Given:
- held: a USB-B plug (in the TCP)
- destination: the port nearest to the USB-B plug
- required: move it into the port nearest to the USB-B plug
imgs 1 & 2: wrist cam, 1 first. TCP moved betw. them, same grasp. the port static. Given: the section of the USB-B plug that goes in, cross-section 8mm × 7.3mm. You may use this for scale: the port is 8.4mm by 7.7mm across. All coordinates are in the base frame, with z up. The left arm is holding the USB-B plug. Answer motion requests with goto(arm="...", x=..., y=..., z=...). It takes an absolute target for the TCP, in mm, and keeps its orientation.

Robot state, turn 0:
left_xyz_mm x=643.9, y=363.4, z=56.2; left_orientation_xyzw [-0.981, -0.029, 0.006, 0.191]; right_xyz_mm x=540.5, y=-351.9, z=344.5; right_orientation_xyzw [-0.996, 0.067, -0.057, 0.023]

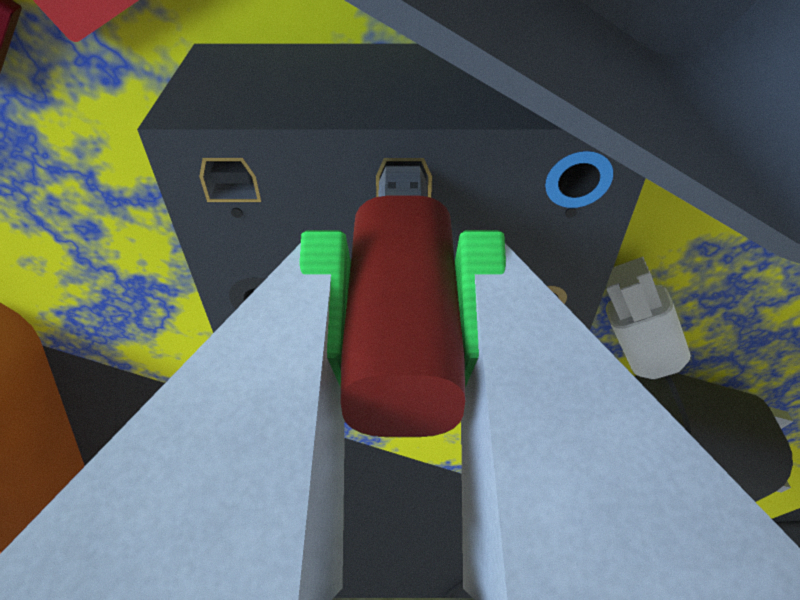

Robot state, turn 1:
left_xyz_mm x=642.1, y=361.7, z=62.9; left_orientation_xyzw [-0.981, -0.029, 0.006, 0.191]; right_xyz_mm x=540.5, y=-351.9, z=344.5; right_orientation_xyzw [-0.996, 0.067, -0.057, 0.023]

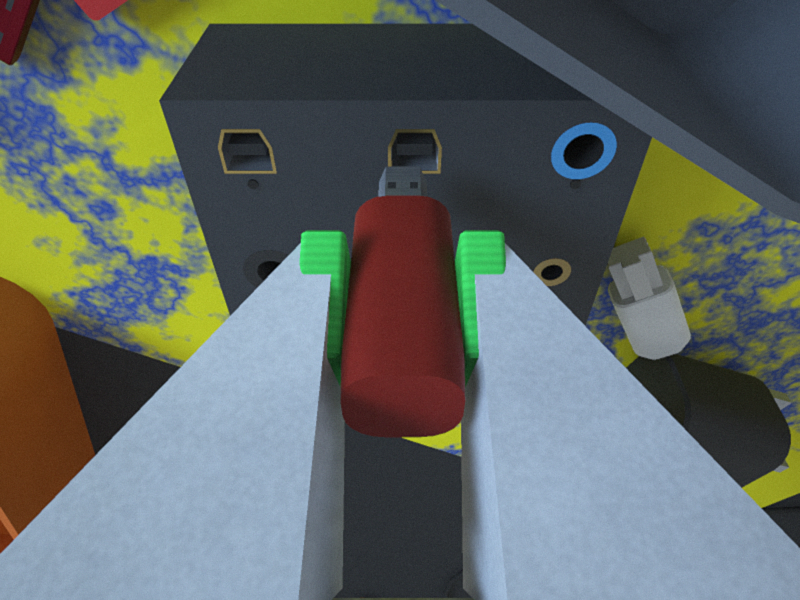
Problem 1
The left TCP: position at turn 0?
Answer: x=643.9, y=363.4, z=56.2
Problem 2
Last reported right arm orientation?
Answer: [-0.996, 0.067, -0.057, 0.023]
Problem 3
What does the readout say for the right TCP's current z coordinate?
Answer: 344.5 mm
